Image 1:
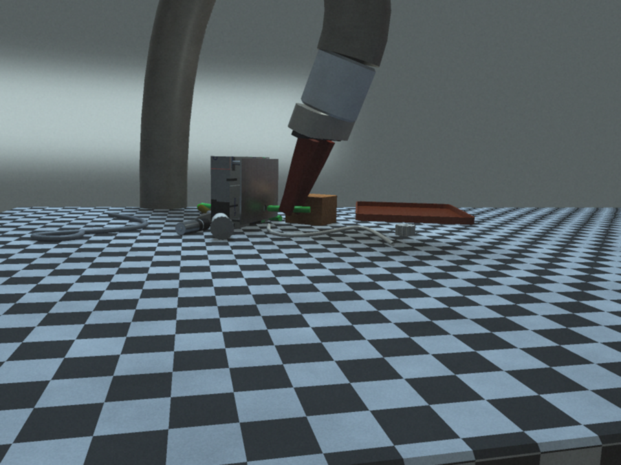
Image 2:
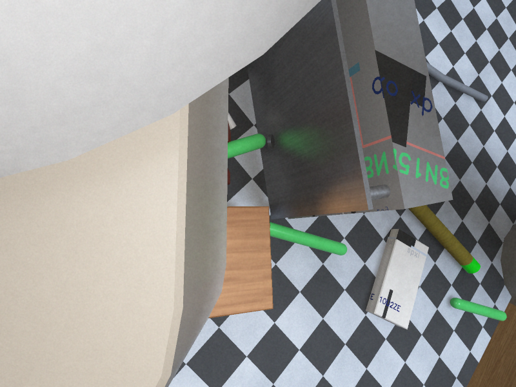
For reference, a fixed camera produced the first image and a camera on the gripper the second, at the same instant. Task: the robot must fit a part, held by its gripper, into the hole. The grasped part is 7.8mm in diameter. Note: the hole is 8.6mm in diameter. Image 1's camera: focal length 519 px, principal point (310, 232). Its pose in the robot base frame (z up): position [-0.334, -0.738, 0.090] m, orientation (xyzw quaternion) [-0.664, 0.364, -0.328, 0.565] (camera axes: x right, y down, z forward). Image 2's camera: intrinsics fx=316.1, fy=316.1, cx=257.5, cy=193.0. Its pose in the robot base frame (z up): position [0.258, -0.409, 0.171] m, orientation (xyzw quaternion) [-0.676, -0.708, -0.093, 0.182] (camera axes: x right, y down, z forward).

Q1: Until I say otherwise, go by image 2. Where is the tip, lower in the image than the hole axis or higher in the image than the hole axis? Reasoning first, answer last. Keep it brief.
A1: Tip at (264, 139), hole at (270, 141)
Gap along the axis ≈ 3.5 mm
Pushed straight in, it lands at (270, 138)
Its miss has a component of 2.6 px toward the top of the picture
Scale that way ≈ 1.9 px/mm
Offset = 2.6 / 1.9 = 1.4 mm
So: higher
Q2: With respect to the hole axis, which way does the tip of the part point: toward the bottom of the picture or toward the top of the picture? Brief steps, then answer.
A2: Tip at (264, 139)
20 mm back along its center line: (231, 149)
If it were straight, that would be at (228, 141)
The difference has a component of 8.2 px toward the bottom of the picture
At about 2.01 px/mm, that's 8.2 / 2.01 = 4.1 mm
Its back end leans asin(4.1 / 20) = 12° that way, so its tip points toward the top of the picture
So: up
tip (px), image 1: (266, 208)
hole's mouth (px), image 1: (264, 208)
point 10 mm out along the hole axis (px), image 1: (272, 208)
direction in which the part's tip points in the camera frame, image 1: [-0.99, -0.04, 0.14]
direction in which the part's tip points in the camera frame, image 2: [0.85, -0.33, 0.40]
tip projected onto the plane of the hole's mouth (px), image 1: (264, 208)
